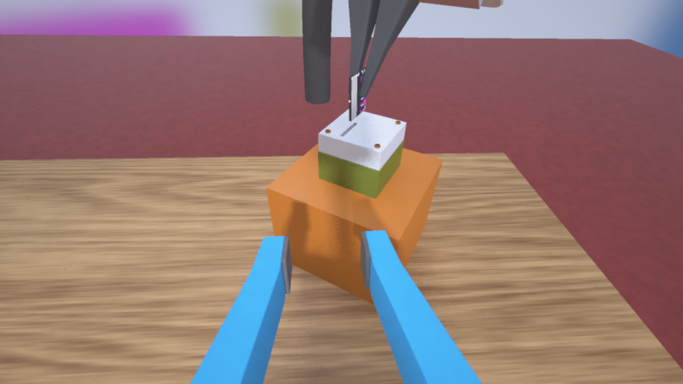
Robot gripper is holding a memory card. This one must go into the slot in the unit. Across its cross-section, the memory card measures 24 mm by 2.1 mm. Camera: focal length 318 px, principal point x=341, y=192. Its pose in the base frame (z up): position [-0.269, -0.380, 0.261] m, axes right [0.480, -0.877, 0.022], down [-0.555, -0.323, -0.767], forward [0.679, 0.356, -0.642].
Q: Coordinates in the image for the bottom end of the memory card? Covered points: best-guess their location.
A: x=357, y=114

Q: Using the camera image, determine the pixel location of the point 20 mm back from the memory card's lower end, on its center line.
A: x=358, y=89

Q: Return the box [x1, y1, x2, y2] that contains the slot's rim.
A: [339, 122, 357, 136]

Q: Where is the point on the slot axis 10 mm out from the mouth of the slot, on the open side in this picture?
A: x=349, y=117

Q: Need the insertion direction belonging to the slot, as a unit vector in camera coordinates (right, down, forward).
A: [-0.02, 0.77, 0.64]

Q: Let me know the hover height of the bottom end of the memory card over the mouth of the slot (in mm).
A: 14

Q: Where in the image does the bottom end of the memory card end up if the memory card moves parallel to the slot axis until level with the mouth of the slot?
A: x=356, y=131

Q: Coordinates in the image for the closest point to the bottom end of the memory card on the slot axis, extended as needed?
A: x=349, y=112

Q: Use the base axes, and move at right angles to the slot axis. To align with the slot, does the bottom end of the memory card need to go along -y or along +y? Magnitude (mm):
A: 7 mm +y

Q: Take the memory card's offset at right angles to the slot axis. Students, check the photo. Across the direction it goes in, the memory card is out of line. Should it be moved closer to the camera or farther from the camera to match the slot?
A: Farther

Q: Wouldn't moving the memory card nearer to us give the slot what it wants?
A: No

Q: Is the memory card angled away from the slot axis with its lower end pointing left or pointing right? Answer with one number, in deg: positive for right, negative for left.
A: 2

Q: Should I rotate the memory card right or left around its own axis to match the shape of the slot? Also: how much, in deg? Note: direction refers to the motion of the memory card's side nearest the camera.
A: 1° right

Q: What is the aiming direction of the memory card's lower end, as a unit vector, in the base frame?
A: [0.01, -0.03, -1.00]

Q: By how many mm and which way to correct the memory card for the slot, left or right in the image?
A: 6 mm left

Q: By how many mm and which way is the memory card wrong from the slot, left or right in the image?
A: 6 mm right

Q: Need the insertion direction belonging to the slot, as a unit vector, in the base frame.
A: [0.00, 0.00, -1.00]
